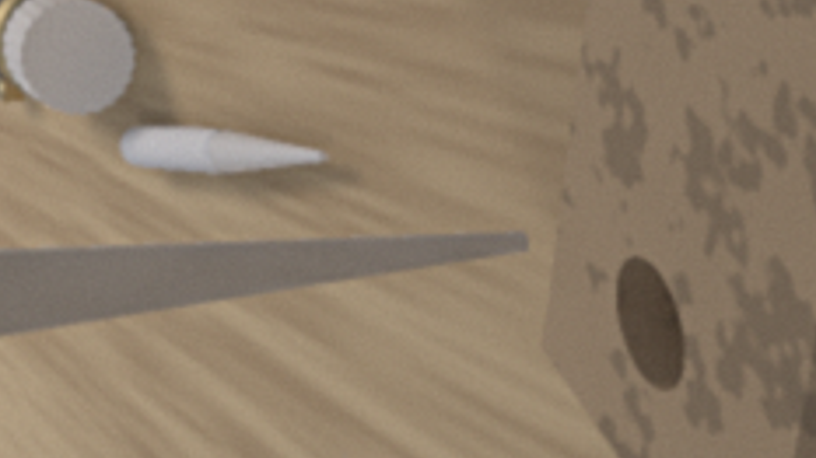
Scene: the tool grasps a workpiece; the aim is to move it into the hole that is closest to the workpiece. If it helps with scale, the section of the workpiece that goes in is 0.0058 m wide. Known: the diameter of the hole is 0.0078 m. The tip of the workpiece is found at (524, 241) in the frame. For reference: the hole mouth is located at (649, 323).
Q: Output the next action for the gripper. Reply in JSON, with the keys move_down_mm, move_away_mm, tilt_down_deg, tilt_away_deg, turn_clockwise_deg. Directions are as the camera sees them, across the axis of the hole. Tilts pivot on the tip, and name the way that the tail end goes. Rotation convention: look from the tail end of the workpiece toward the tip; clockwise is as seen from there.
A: {"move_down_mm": 5.1, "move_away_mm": 3.7, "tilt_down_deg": -2, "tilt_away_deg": 1, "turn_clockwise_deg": 0}

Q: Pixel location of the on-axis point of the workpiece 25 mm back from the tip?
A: (107, 281)

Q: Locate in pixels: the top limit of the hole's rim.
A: (634, 256)

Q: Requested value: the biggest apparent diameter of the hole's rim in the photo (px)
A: 139 px

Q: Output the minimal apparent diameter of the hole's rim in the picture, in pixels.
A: 60 px

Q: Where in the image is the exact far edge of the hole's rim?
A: (619, 324)

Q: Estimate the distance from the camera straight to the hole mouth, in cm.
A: 15.7 cm

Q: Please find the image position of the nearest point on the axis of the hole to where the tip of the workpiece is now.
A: (516, 332)

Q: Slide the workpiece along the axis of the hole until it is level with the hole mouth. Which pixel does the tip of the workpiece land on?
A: (658, 232)

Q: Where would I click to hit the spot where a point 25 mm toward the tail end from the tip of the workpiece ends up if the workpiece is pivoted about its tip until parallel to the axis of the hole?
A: (104, 270)

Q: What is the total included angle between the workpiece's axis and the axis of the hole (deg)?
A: 2 degrees
